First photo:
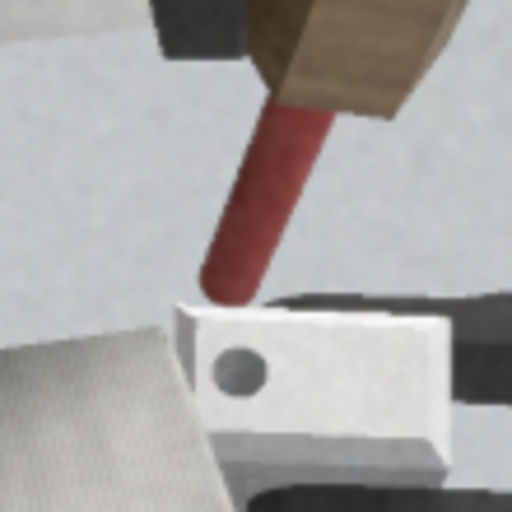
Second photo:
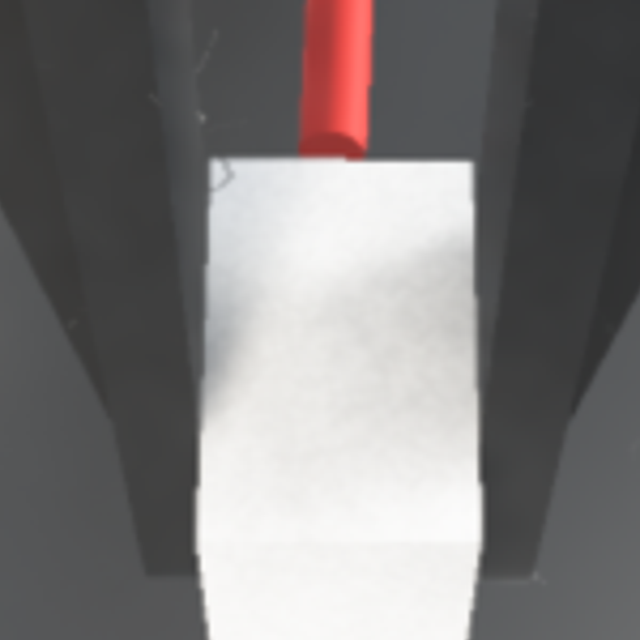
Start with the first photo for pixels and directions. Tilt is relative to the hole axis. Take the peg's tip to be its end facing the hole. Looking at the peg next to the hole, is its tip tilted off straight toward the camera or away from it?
Its tip is tilted off toward the camera.
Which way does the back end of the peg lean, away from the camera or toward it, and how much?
Away from the camera, 2.2 degrees.
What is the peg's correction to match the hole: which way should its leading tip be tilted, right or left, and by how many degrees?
Right, 9.6 degrees
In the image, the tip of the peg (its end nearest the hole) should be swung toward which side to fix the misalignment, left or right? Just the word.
right
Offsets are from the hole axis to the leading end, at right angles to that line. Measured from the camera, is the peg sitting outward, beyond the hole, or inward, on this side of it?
Inward
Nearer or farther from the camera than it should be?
nearer
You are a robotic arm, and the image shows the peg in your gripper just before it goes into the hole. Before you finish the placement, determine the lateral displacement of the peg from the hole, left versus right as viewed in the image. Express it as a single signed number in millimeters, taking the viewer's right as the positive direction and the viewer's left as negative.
-2 mm
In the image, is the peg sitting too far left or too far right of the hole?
Left
